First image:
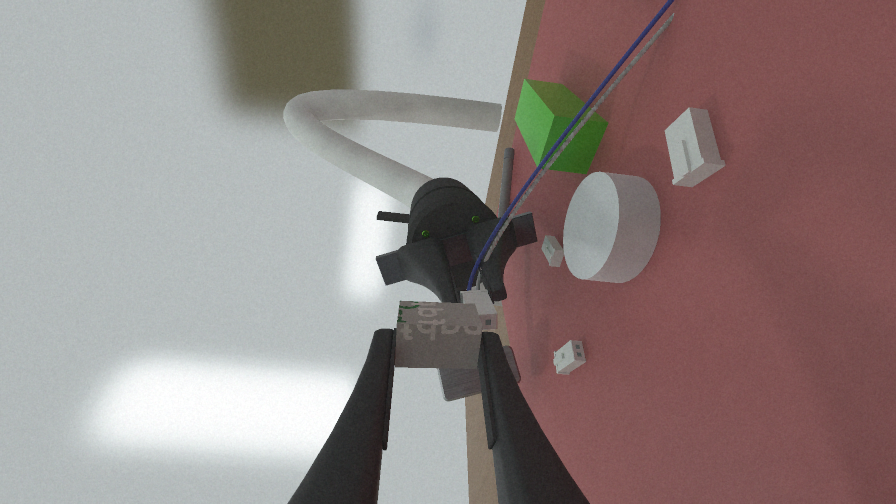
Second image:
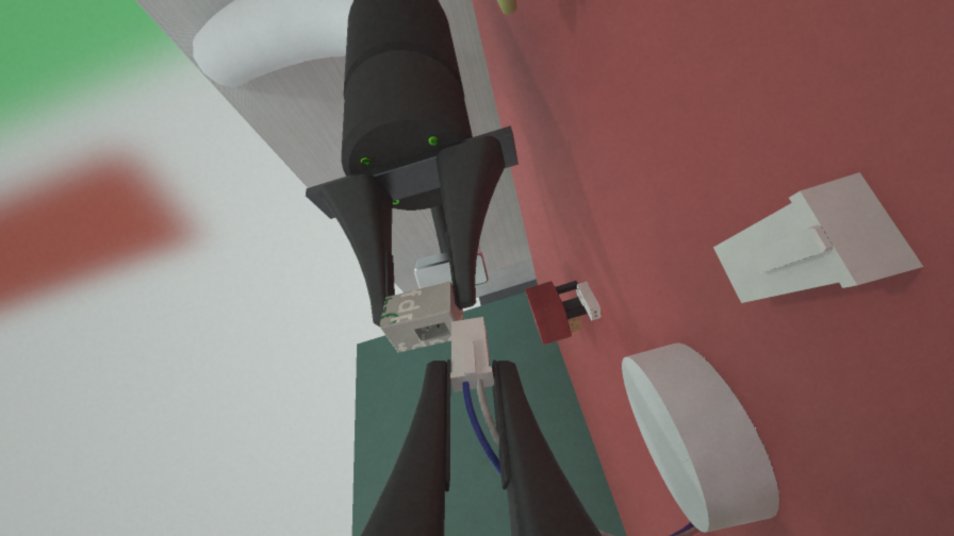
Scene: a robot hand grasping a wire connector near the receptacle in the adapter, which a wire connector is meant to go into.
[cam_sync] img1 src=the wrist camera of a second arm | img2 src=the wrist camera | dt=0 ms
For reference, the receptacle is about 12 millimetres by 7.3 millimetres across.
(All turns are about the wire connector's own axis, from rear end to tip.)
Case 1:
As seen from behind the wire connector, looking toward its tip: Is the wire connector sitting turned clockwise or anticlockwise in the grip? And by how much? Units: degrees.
13° anticlockwise
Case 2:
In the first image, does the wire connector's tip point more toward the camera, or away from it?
Toward
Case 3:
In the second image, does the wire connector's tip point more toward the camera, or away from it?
Away
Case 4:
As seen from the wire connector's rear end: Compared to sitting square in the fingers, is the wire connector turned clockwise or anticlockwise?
Anticlockwise
